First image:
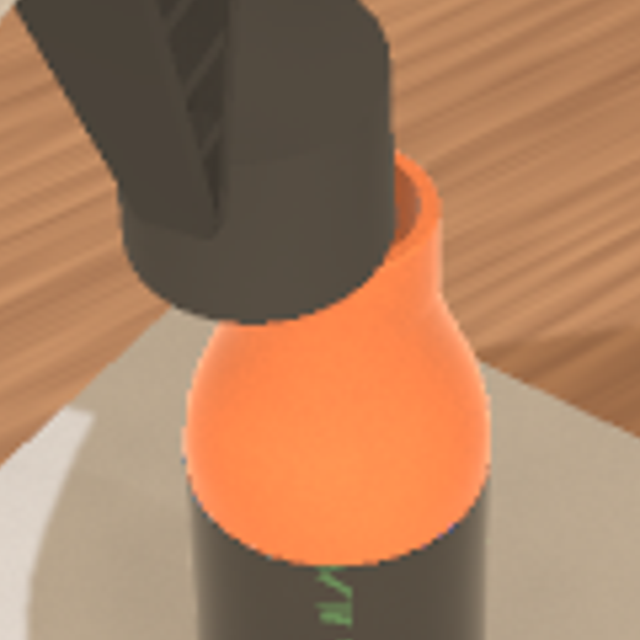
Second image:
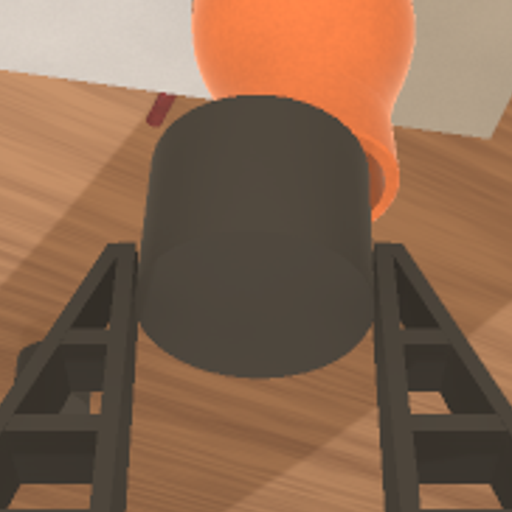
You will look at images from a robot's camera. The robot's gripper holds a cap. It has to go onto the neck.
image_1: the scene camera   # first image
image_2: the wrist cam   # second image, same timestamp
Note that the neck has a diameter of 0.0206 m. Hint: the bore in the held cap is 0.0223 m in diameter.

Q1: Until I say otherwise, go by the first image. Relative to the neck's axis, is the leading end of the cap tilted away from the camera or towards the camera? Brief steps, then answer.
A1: Leading end at (259, 224)
20 mm back along its center line: (248, 70)
If it were straight, that would be at (253, 61)
The difference has a component of 8.0 px towards the camera
At about 6.93 px/mm, that's 8.0 / 6.93 = 1.2 mm
Its back end leans asin(1.2 / 20) = 3° that way, so its leading end points away from the camera
=> Away
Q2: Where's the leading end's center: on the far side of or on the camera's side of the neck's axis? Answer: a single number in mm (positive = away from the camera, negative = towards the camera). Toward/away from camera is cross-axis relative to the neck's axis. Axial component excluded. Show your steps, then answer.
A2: The first image: leading end at (259, 224), neck at (334, 204)
The second image: leading end at (259, 174), neck at (317, 187)
Let g be the gap along the axis, d the offset away from the first image's camera, and s the offset to the right in the first image
s ≈ -7.2 mm
In the first image it looks -1.7 mm out along the axis: 0.74 g + 0.67 d + 0.01 s = -1.7
In the second image it looks -6.8 mm across the axis (right is positive): 0.95 d + 0.32 s = -6.8
Solving: g = 2.1 mm, d = -4.7 mm
=> -4.7
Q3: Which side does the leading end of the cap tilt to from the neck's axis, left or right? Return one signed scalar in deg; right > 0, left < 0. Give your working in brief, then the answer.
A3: Leading end at (259, 224)
20 mm back along its center line: (248, 70)
If it were straight, that would be at (253, 61)
The difference has a component of 5.8 px left
At about 10.91 px/mm, that's 5.8 / 10.91 = 0.5 mm
Its back end leans asin(0.5 / 20) = 1° that way, so its leading end points right
=> 1
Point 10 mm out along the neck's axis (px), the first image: (332, 125)
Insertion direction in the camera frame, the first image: [0.00, 0.83, 0.56]
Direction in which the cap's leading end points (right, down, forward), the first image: [0.02, 0.79, 0.61]
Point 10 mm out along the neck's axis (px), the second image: (322, 248)
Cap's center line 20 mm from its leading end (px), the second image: (254, 304)
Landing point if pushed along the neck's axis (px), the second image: (259, 163)
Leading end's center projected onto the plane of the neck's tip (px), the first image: (260, 239)
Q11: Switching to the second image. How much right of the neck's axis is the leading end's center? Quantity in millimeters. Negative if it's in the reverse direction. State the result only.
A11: -6.9
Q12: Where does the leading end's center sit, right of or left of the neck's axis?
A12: Left
